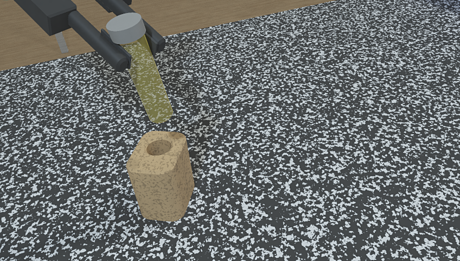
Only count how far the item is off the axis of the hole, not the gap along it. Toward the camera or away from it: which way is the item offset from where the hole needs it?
Toward
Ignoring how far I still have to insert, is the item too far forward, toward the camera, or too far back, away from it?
It's too far forward.
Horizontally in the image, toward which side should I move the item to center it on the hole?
The left.
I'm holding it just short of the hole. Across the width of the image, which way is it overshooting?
To the right.
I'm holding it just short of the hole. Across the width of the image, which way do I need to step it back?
To the left.
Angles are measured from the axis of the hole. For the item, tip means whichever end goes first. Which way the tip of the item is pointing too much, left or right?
It points too much to the right.
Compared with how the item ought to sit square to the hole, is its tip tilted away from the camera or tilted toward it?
Away from the camera
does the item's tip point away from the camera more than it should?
yes
